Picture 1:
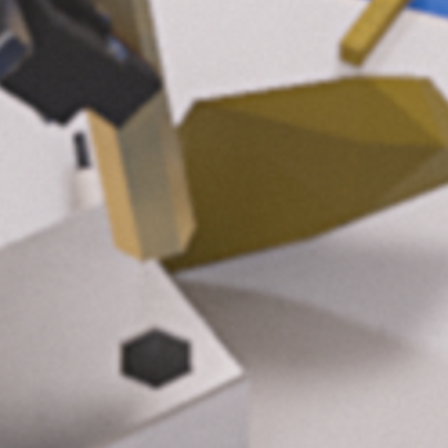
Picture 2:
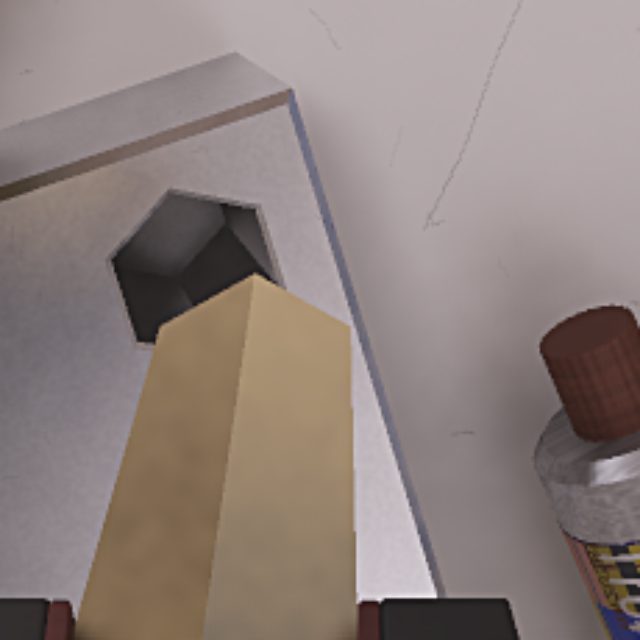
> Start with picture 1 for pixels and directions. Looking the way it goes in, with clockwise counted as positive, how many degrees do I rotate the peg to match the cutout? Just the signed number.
-16

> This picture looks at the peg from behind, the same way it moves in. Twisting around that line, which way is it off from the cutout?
Clockwise.

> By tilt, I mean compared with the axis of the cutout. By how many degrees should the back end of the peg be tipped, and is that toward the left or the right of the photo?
7°, toward the right.

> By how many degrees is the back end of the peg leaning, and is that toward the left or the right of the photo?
7°, toward the left.

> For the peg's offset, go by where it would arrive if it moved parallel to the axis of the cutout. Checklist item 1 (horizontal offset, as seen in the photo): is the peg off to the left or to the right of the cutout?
Right

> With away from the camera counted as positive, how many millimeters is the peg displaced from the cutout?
1.3 mm

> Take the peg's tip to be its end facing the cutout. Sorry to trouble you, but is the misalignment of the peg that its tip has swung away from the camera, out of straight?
No
